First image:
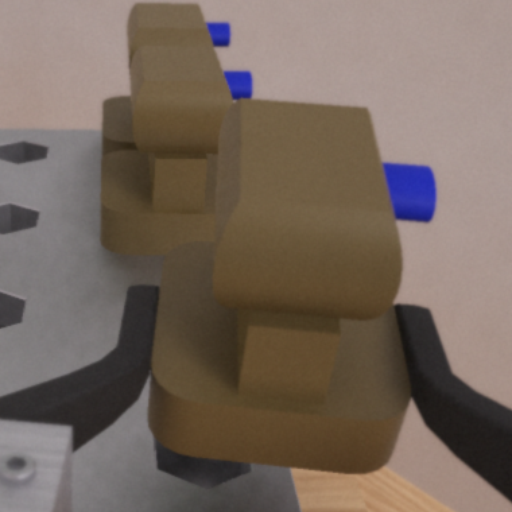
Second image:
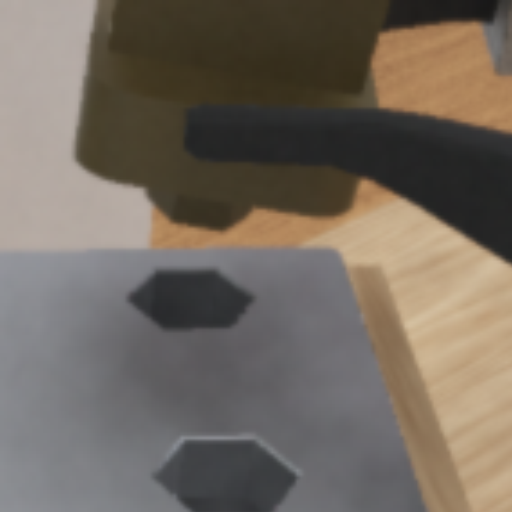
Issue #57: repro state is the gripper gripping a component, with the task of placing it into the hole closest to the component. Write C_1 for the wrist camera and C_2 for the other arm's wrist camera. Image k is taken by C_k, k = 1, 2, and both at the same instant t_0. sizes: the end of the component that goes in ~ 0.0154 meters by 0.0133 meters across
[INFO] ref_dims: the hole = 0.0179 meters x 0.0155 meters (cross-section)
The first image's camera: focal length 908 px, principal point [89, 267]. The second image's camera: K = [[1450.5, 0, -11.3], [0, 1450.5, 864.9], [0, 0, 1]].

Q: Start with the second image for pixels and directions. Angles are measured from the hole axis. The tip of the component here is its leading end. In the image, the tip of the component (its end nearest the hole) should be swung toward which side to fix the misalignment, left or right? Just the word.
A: right
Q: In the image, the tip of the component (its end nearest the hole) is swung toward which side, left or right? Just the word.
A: left
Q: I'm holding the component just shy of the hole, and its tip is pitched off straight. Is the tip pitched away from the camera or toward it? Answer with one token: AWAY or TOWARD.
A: TOWARD
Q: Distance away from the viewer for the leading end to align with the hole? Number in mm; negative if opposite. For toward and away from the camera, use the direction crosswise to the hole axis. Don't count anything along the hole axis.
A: -8.7
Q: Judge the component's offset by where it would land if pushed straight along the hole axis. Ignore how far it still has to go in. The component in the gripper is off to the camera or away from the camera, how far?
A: Away from the camera, 8.7 mm.
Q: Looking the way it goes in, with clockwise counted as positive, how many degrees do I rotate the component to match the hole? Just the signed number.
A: -7
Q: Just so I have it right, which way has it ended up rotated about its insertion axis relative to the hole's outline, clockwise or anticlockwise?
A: Clockwise
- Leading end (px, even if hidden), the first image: [259, 413]
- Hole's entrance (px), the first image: [202, 450]
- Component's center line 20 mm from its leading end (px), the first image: [277, 320]
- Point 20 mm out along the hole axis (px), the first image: [210, 352]
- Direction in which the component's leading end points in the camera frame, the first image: [-0.02, 0.79, 0.61]
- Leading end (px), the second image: [197, 207]
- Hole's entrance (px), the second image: [191, 297]
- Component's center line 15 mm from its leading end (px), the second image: [224, 95]
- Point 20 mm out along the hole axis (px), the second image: [206, 154]
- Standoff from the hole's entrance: 8.7 mm
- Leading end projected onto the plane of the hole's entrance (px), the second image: [191, 266]
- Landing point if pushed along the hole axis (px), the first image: [254, 454]
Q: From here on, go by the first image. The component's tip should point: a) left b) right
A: b
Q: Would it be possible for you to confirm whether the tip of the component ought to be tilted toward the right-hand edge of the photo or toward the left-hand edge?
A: It ought to be tilted toward the right-hand edge.
